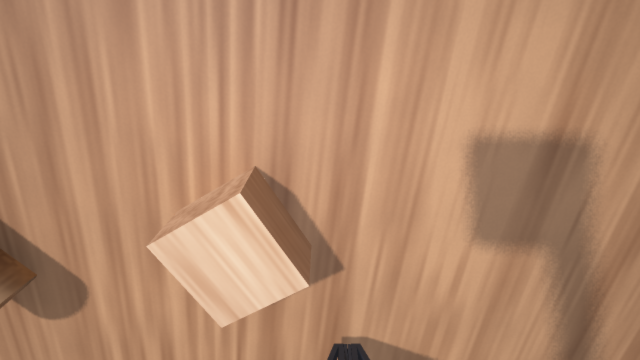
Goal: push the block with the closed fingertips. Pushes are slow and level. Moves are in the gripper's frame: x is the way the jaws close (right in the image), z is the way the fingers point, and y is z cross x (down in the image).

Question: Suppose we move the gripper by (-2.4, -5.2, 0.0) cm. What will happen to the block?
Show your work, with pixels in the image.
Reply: The push goes from (346, 348) to (281, 235).
In the image, it goes mostly up.
The center of mass is at (238, 245). Projected to the push's height, it's at (242, 237).
The push's line passes right of the center of mass.
Pushing up, right of the center of mass, turns it counterclockwise.
Answer: It slides, and turns counterclockwise by about 20° (seen from above).
